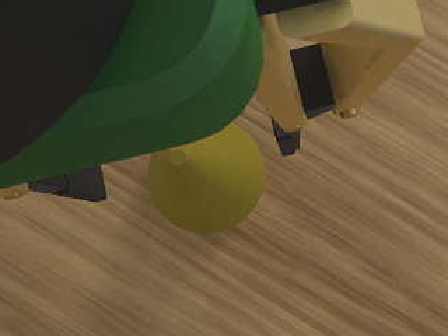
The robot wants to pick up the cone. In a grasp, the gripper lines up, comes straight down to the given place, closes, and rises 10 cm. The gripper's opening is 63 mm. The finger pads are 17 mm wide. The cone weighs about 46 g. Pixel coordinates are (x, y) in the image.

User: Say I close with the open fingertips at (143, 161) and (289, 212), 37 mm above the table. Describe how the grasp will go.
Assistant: It's held firmly, and lifts cleanly.
